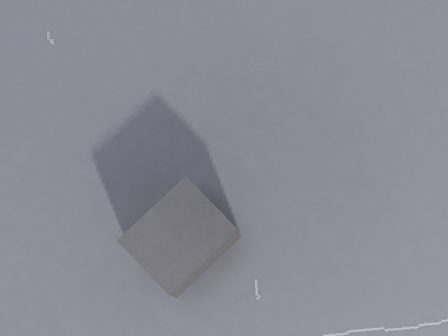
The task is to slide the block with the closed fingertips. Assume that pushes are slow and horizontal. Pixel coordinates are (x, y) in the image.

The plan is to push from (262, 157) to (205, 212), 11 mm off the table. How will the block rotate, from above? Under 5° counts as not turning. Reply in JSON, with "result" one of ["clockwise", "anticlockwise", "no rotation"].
{"result": "no rotation"}
